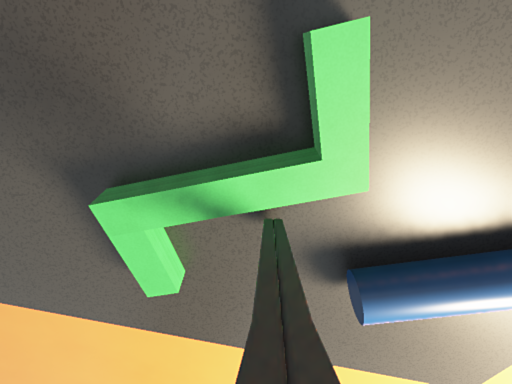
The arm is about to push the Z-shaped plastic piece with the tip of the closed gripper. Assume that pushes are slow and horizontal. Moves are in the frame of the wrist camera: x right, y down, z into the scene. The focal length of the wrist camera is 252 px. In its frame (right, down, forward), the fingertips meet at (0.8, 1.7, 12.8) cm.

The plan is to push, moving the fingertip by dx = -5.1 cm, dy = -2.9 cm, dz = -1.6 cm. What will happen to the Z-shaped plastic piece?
It slides, and turns clockwise by about 20° (seen from above).
